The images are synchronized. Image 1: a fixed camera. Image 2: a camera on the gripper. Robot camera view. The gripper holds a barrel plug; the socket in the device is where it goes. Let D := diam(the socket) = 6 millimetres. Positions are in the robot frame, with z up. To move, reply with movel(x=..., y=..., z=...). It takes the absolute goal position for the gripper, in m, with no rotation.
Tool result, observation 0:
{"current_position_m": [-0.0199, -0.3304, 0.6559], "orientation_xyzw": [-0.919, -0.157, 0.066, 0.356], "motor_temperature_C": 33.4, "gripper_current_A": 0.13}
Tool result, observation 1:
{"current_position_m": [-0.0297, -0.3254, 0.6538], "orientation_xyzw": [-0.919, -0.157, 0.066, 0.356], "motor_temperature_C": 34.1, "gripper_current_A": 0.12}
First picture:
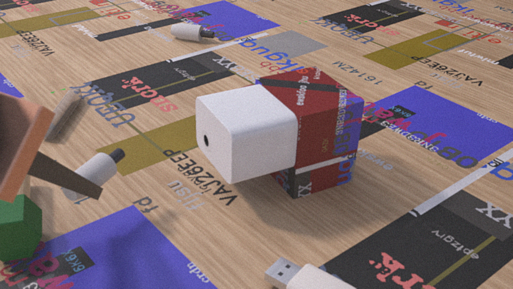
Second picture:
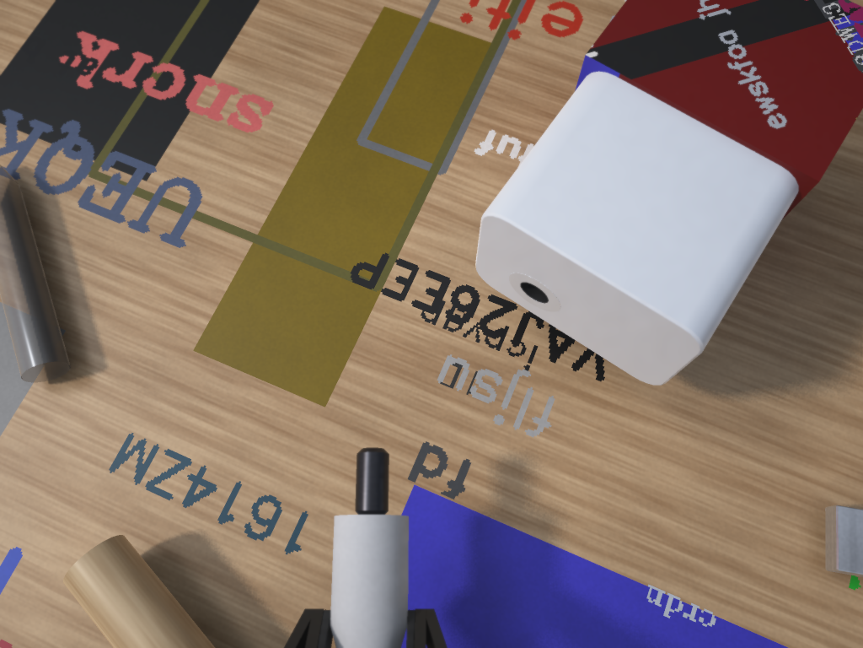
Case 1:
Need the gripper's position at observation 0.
[-0.0199, -0.3304, 0.6559]
